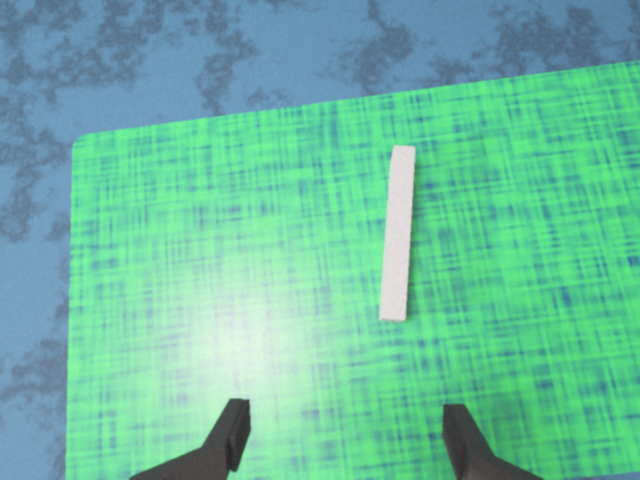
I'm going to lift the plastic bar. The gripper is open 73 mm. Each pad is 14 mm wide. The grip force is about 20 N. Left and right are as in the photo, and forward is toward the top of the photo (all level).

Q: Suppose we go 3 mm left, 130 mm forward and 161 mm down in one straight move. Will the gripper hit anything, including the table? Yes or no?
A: Yes
